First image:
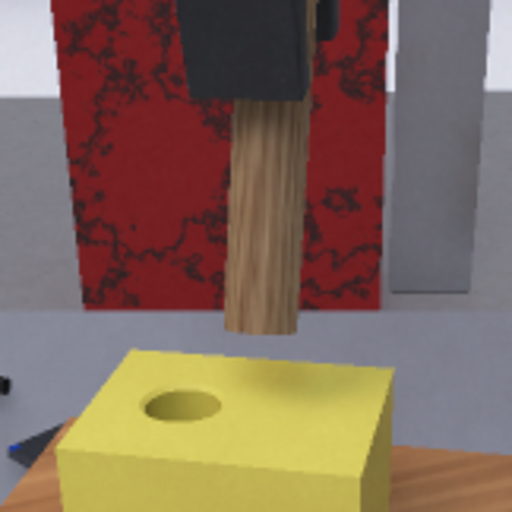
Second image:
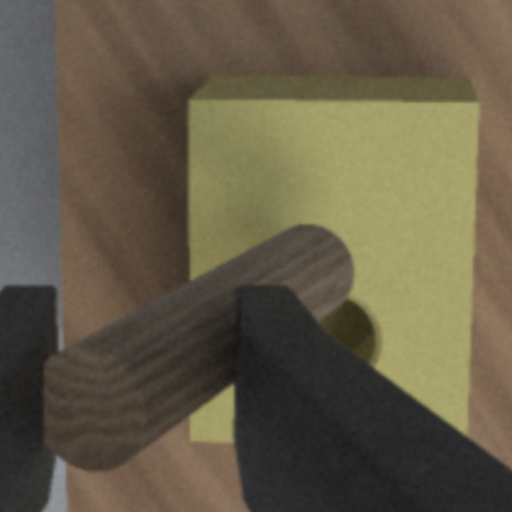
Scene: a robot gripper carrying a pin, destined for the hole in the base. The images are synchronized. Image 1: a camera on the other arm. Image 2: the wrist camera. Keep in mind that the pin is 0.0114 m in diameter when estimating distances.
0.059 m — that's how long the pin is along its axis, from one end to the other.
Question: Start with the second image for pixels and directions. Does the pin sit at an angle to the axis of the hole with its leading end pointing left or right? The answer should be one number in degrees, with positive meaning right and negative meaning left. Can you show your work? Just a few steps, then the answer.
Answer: Leading end at (309, 269)
50 mm back along its center line: (131, 382)
If it were straight, that would be at (276, 402)
The difference has a component of 147.7 px left
At about 10.96 px/mm, that's 147.7 / 10.96 = 13.5 mm
Its back end leans asin(13.5 / 50) = 16° that way, so its leading end points right
Answer: +16
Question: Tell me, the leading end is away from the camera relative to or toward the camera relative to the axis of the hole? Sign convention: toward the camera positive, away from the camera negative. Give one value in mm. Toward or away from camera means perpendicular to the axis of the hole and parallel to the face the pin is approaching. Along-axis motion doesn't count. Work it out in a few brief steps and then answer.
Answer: The second image: leading end at (309, 269), hole at (328, 340)
The first image: leading end at (260, 329), hole at (182, 402)
Let g be the gap along the axis, d the offset away from the second image's camera, and s the offset to the right in the second image
s ≈ -4.1 mm
In the second image it looks -8.2 mm out along the axis: 0.29 g + 0.96 d + 0.03 s = -8.2
In the first image it looks 10.4 mm out along the axis: 0.89 g + 0.21 d - 0.39 s = 10.4
Solving: g = 12.8 mm, d = -12.3 mm
Answer: +12.3
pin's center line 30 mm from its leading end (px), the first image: (270, 127)
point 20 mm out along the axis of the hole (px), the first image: (175, 285)
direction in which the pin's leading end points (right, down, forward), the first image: [-0.05, 0.96, 0.28]
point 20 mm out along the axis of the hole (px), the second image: (320, 388)
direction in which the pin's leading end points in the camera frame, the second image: [0.43, -0.18, 0.89]
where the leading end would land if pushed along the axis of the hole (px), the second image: (315, 246)
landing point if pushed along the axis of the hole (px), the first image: (262, 403)
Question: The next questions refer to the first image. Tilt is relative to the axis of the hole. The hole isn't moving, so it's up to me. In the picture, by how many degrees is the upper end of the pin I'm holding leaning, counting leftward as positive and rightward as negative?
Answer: -5°
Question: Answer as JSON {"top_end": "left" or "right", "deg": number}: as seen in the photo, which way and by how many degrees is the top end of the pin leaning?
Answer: {"top_end": "right", "deg": 5}
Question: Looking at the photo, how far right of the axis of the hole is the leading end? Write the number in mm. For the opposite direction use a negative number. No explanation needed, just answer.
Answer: +12.8
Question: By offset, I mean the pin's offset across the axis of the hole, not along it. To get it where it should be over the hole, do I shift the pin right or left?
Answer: left
